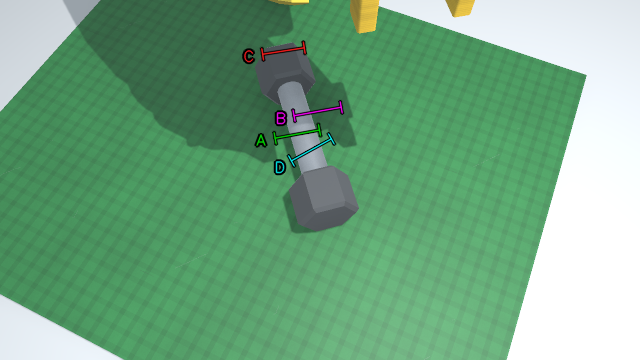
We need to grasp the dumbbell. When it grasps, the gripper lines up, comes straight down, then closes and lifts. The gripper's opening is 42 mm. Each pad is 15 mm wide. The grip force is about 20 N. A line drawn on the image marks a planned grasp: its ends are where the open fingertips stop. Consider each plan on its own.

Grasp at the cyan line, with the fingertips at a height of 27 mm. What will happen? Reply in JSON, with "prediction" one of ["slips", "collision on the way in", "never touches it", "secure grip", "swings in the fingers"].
{"prediction": "slips"}

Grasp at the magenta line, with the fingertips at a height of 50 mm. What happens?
The fingers miss it, and close on air.

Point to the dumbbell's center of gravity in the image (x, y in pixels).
(303, 132)

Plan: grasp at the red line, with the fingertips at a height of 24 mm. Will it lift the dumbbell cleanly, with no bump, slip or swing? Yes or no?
No
